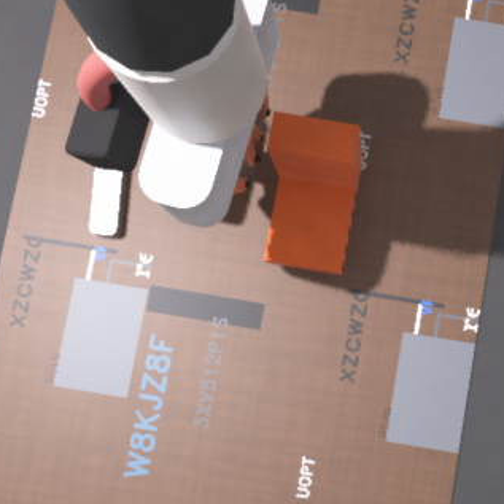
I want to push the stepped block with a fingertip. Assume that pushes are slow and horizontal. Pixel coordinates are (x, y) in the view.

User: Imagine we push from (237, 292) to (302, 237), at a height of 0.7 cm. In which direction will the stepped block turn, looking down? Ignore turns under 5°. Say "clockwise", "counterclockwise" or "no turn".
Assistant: counterclockwise
